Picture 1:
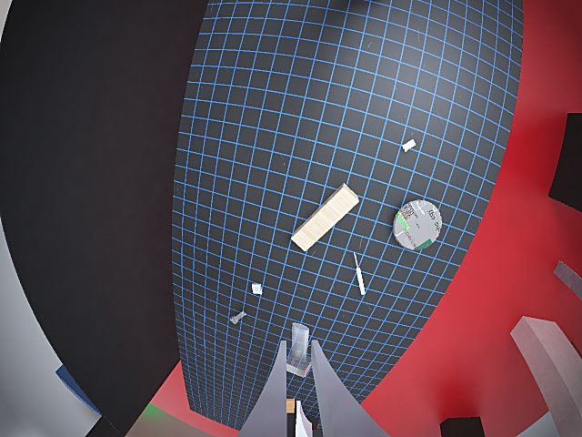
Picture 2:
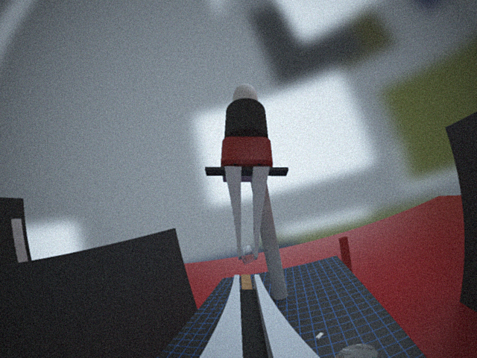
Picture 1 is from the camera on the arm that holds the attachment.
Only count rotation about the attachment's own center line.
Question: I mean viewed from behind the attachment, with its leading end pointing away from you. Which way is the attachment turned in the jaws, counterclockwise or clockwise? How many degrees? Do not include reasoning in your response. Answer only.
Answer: Clockwise, 28 degrees

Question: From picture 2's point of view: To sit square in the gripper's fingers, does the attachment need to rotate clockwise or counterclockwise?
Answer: Clockwise

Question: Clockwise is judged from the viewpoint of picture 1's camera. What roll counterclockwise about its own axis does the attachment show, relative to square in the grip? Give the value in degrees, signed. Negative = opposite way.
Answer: -28
